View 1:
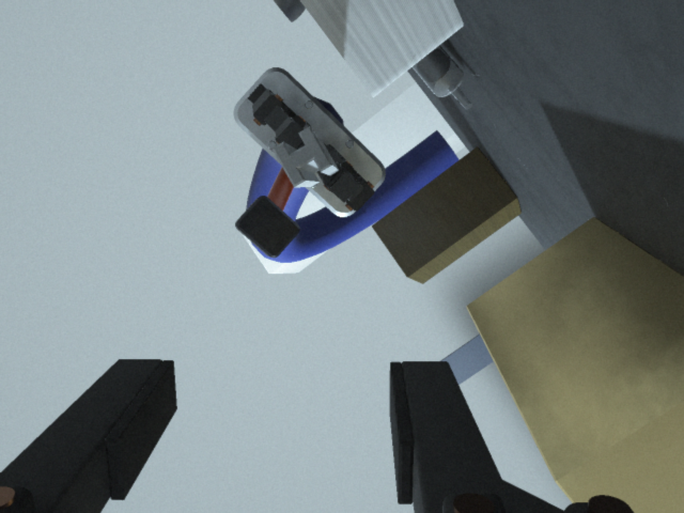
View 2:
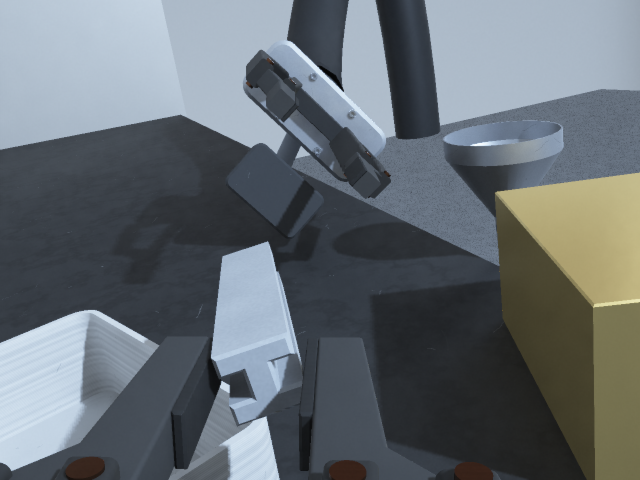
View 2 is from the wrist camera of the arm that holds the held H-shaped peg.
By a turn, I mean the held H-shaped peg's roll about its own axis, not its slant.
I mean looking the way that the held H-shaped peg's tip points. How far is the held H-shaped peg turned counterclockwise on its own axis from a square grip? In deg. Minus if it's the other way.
17
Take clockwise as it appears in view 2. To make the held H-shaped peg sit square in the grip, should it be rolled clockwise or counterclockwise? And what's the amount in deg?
17 deg clockwise
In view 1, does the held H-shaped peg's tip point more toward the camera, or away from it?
toward
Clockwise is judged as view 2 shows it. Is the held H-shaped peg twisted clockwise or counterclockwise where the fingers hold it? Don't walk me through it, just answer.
counterclockwise
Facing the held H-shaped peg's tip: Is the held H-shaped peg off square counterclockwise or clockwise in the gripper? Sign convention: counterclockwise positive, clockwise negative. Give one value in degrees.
-17
